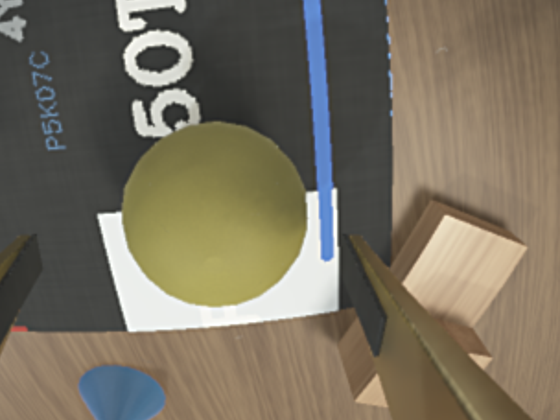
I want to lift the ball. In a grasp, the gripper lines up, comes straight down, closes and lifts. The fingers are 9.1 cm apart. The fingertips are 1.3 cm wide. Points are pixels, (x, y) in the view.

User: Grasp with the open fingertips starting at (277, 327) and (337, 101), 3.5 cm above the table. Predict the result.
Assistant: It slips out as the fingers close.
